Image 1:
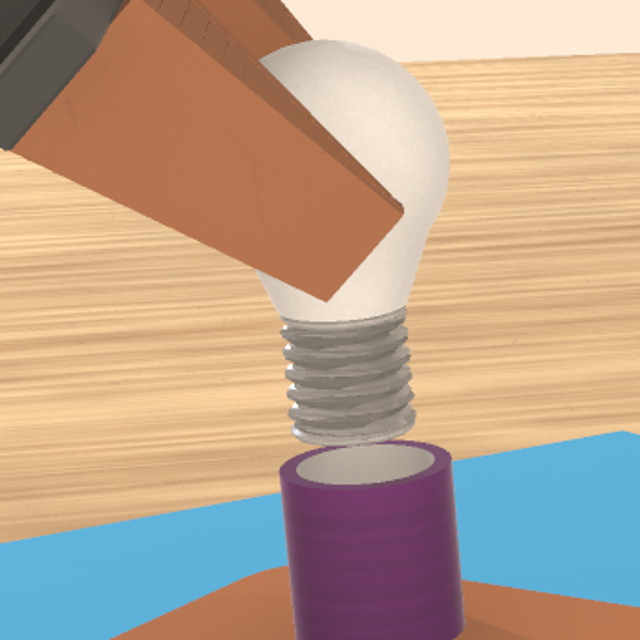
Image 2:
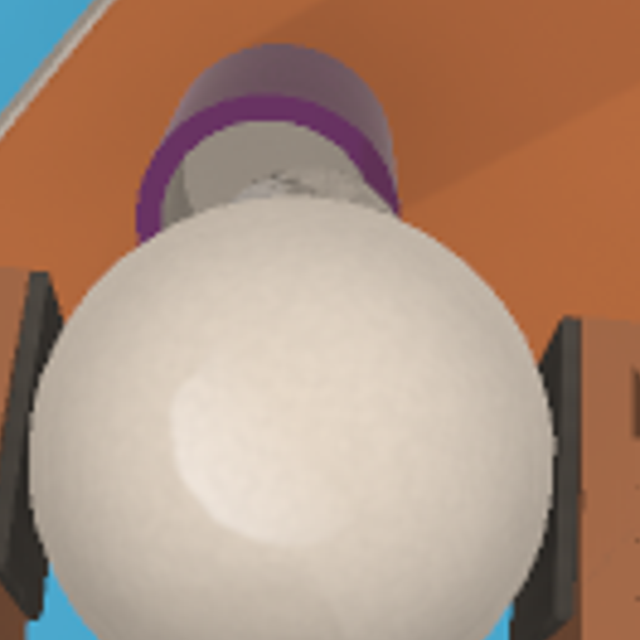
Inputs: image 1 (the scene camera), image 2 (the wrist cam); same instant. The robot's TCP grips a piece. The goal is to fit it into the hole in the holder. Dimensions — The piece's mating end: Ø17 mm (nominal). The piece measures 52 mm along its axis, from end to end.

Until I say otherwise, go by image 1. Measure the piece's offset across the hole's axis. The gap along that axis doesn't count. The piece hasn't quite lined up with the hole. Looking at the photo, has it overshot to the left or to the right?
It has overshot to the left.
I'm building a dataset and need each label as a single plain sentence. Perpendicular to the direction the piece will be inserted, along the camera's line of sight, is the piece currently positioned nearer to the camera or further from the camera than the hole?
It is positioned nearer to the camera.
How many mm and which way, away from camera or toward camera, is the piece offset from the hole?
3.7 mm toward the camera.
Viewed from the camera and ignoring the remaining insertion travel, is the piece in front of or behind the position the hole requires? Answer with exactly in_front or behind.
in_front
